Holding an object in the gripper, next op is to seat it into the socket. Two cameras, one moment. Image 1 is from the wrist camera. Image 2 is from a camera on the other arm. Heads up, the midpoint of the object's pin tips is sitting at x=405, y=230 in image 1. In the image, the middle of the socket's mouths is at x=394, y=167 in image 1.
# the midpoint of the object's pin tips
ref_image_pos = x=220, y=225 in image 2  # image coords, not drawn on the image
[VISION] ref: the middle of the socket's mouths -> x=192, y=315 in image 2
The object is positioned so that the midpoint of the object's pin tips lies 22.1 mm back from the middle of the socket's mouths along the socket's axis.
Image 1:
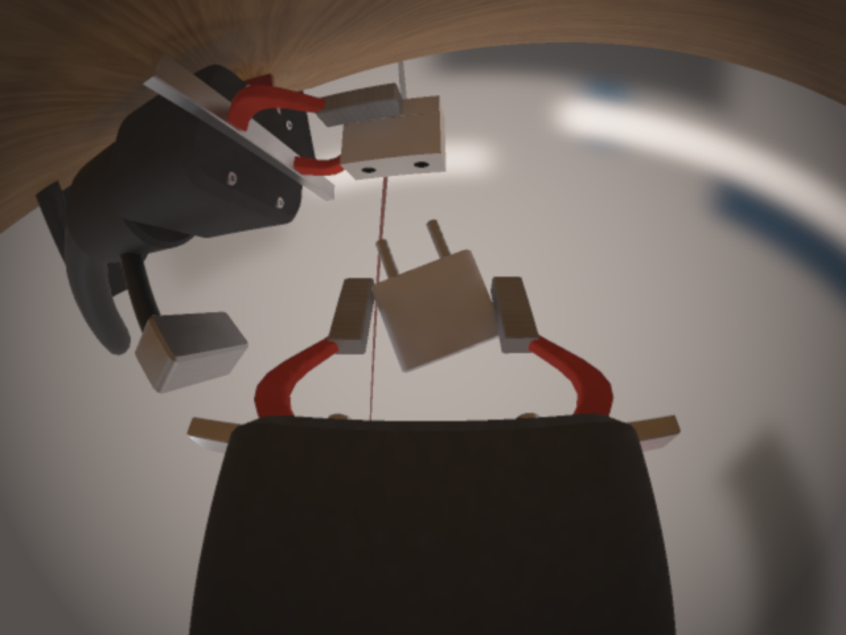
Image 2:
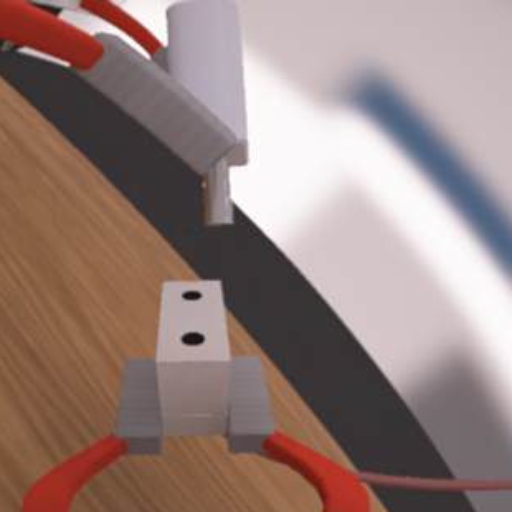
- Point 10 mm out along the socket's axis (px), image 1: x=394, y=193
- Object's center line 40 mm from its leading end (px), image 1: x=447, y=338
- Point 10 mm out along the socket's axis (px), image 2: x=191, y=278
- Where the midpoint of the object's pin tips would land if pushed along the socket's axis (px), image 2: x=218, y=309
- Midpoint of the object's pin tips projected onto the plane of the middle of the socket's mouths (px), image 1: x=405, y=173
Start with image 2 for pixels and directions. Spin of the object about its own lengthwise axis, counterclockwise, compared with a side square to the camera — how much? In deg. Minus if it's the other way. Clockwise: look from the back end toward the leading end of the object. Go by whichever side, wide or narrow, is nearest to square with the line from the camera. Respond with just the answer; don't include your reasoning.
-4
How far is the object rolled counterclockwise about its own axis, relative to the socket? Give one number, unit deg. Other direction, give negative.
-8
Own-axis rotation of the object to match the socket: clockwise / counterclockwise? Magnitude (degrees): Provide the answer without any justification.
Counterclockwise, 8 degrees
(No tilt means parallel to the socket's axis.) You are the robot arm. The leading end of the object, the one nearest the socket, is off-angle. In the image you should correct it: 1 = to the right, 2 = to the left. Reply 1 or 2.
2
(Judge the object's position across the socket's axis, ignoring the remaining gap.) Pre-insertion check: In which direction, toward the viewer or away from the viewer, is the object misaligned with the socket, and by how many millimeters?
Away from the viewer, 3 mm
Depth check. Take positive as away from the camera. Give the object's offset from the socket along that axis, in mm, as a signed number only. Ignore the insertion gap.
+3
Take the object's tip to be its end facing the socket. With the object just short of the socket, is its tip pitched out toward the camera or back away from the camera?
Out toward the camera
